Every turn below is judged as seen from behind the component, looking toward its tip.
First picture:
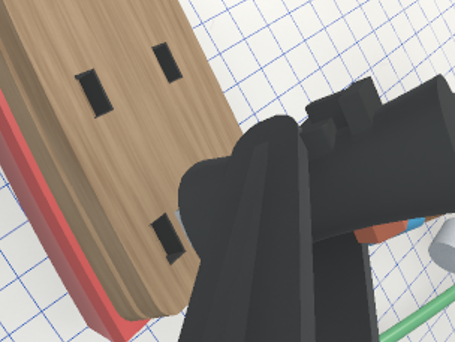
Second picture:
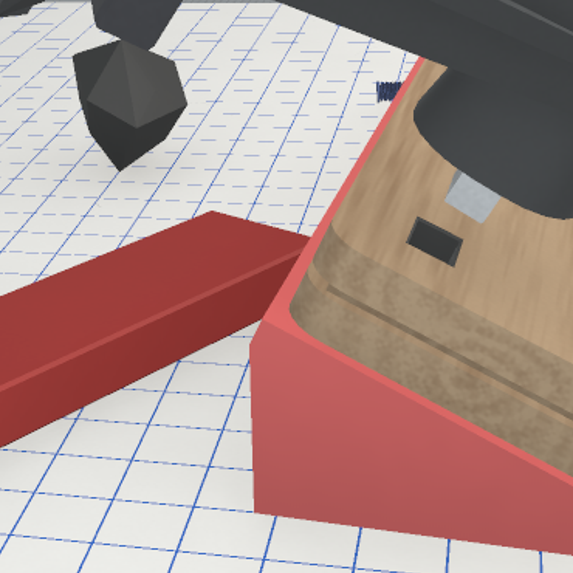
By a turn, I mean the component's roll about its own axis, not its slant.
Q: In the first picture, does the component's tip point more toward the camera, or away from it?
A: away
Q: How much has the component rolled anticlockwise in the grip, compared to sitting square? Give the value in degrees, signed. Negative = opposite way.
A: -26
